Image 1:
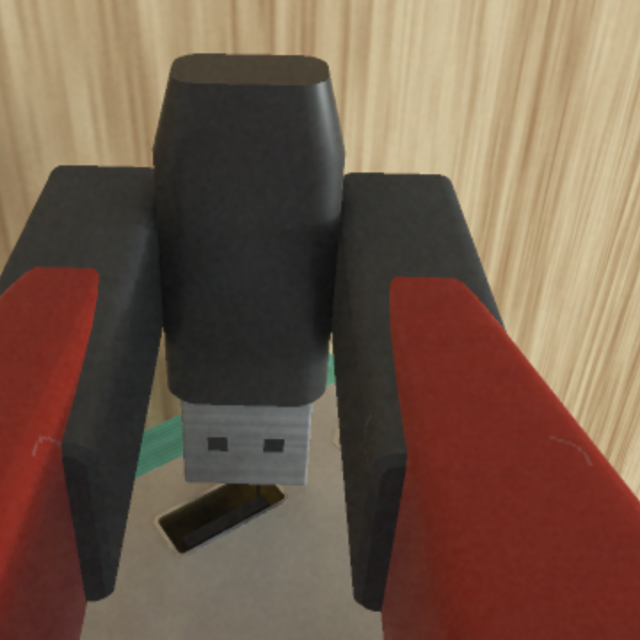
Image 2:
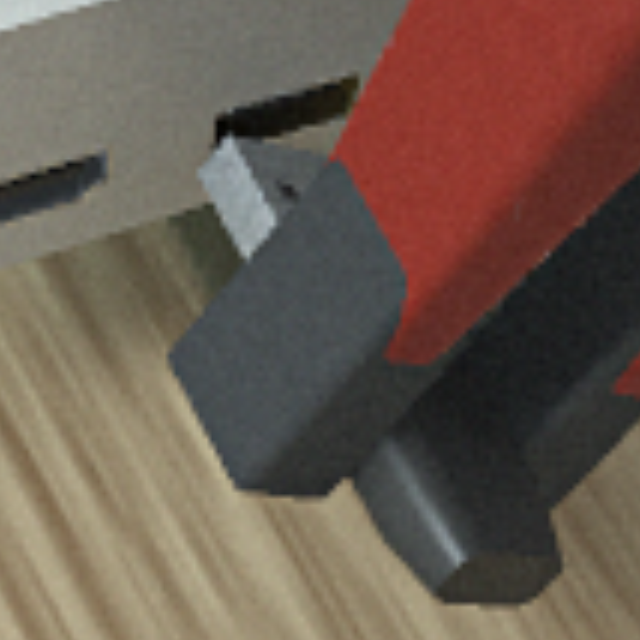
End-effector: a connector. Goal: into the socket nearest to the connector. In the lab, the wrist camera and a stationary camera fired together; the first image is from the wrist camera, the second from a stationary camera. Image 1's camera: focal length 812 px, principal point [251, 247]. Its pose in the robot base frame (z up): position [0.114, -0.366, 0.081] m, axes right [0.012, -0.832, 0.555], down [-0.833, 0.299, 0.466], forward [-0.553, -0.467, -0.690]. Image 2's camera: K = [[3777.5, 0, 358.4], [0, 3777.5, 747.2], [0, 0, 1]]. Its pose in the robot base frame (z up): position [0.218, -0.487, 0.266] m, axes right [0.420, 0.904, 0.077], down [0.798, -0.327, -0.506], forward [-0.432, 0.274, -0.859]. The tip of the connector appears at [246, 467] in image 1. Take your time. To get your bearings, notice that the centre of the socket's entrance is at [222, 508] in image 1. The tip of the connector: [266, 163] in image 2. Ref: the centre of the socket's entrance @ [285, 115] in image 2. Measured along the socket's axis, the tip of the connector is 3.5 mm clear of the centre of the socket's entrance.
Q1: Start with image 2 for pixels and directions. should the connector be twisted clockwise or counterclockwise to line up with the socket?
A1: counterclockwise

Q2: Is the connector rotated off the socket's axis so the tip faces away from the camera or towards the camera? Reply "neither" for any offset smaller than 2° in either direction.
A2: neither
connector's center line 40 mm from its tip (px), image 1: [249, 94]
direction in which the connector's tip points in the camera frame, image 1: [-0.01, 0.83, 0.55]
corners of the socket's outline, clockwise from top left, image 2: [215, 116], [359, 72], [354, 113], [212, 157]
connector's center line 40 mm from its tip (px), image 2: [487, 559]
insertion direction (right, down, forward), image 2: [-0.42, -0.80, 0.43]
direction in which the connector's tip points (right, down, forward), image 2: [-0.42, -0.80, 0.43]
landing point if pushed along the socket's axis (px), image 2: [248, 131]
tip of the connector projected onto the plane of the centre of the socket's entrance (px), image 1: [245, 490]
